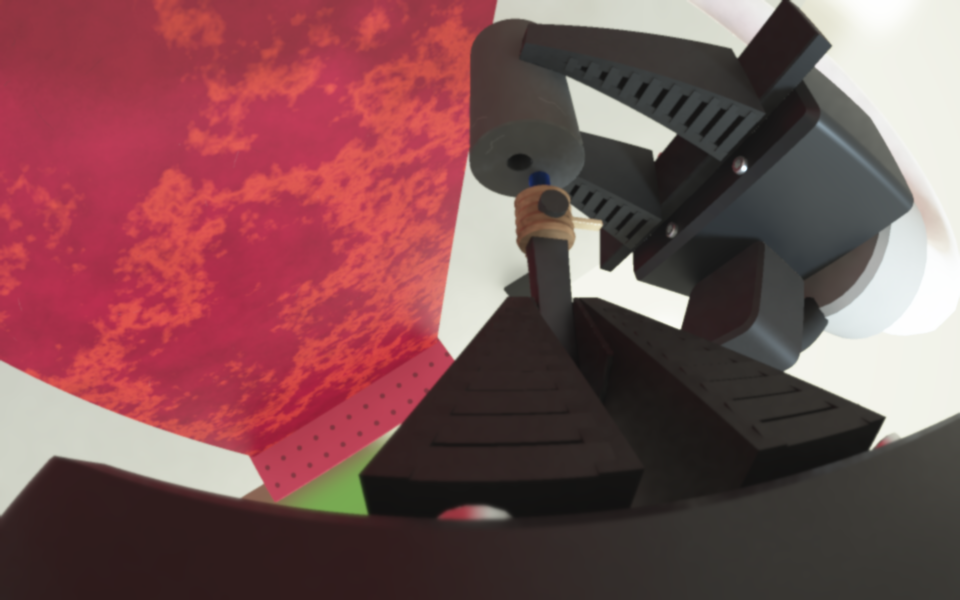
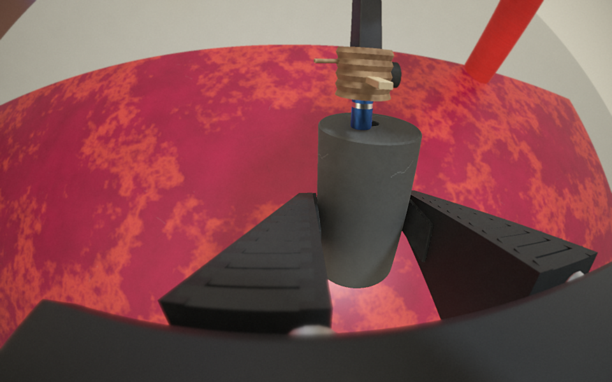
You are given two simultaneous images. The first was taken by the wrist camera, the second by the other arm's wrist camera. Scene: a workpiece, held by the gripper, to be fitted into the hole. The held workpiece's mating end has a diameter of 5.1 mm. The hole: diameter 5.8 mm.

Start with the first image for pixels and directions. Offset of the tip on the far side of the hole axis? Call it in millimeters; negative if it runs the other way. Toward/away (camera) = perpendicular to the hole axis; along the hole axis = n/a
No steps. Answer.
5.4
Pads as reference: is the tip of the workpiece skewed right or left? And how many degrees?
0.0 degrees
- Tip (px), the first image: (539,177)
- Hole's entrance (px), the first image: (519,162)
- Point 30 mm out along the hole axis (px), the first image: (528,275)
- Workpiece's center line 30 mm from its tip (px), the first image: (550,288)
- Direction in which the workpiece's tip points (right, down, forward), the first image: [-0.01, -0.91, 0.41]
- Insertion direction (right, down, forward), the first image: [-0.01, -0.91, 0.41]
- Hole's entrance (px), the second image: (368,122)
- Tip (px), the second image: (360,127)
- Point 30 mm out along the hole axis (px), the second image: (373,9)
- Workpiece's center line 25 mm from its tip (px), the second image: (365,23)
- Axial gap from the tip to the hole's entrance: 0.6 mm
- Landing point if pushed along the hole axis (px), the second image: (360,129)
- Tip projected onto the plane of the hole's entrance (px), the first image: (538,176)
